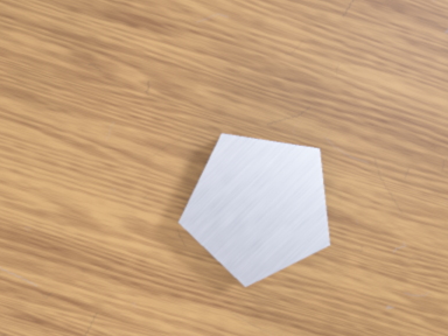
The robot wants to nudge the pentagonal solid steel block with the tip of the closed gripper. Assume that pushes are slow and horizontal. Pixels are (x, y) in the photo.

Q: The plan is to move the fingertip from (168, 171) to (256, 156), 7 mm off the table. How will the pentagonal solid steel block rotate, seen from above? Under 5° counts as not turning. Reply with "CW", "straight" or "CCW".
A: CW
